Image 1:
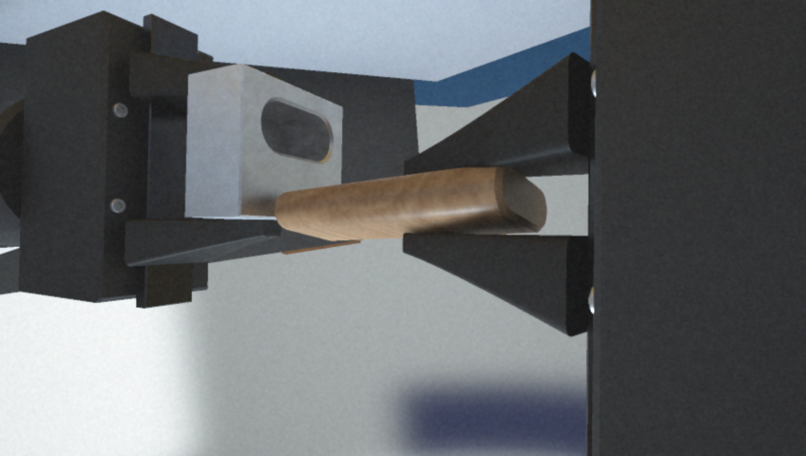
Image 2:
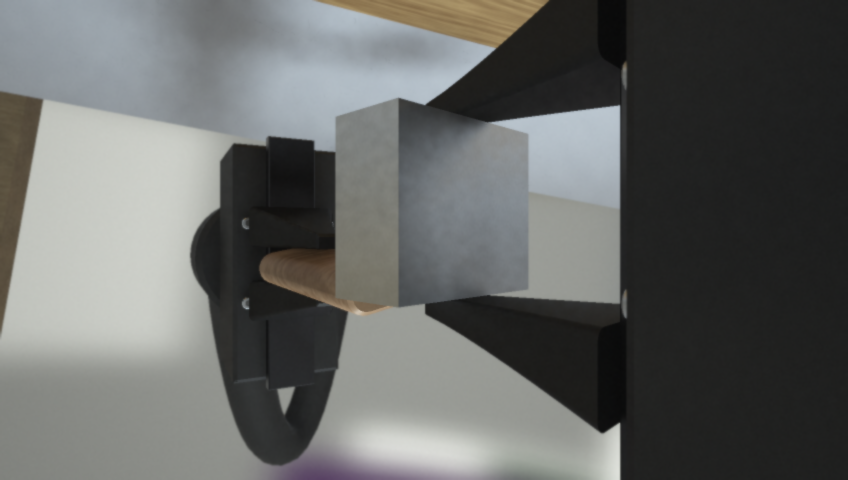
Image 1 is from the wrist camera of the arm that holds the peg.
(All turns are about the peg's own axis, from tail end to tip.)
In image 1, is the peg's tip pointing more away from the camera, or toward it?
Away
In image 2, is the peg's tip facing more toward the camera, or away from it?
Toward
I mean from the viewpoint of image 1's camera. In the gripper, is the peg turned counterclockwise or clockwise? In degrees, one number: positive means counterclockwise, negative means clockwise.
-11
